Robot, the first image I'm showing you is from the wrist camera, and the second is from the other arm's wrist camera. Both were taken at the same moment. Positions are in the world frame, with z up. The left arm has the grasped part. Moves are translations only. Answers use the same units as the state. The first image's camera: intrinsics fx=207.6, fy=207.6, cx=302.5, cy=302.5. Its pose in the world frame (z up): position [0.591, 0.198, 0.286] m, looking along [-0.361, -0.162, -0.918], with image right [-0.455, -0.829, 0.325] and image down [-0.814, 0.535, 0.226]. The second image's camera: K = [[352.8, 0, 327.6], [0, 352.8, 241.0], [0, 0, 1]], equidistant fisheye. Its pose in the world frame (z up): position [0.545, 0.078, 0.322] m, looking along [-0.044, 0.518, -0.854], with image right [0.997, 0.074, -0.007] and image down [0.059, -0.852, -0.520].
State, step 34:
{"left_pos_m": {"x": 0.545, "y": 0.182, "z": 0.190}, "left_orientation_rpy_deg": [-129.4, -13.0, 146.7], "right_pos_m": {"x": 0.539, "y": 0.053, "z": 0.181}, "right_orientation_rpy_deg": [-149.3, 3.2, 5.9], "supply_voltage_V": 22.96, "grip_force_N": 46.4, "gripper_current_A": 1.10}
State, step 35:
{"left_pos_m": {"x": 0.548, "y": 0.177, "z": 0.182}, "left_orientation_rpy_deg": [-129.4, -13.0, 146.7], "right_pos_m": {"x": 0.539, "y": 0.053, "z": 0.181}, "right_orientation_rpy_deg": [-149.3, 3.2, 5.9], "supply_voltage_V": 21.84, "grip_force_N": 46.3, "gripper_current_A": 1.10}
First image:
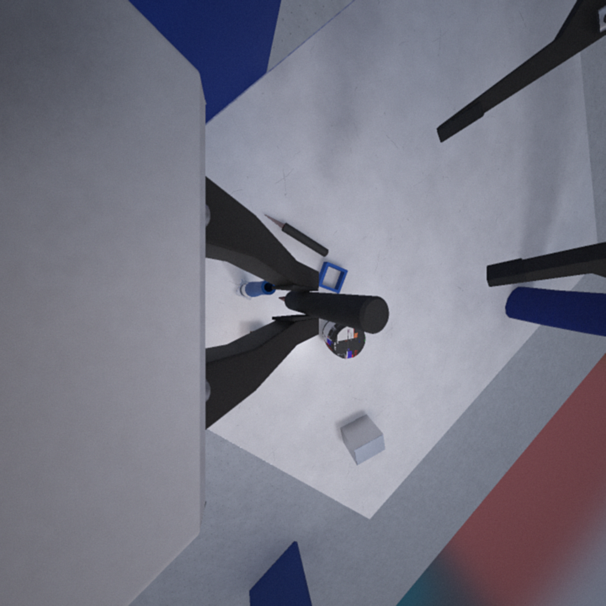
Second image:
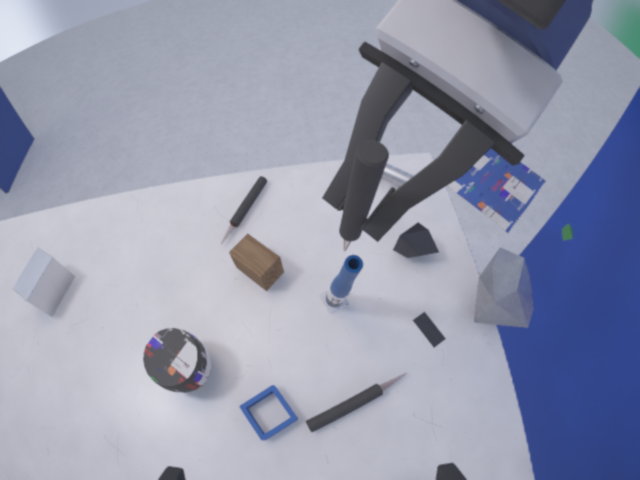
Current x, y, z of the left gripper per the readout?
{"x": 0.548, "y": 0.177, "z": 0.182}

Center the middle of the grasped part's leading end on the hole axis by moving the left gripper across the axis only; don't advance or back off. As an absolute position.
{"x": 0.557, "y": 0.175, "z": 0.181}
